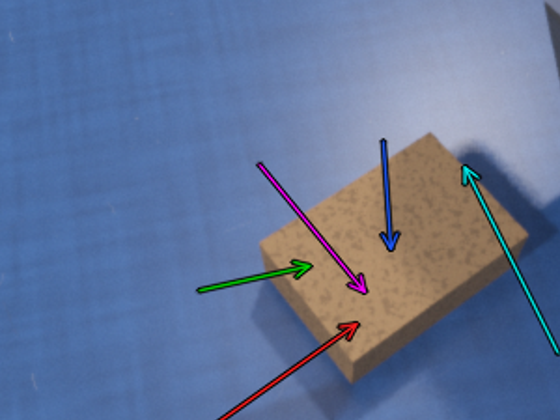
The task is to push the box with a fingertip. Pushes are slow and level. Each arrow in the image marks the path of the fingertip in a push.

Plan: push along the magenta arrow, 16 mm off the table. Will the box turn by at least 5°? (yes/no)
yes
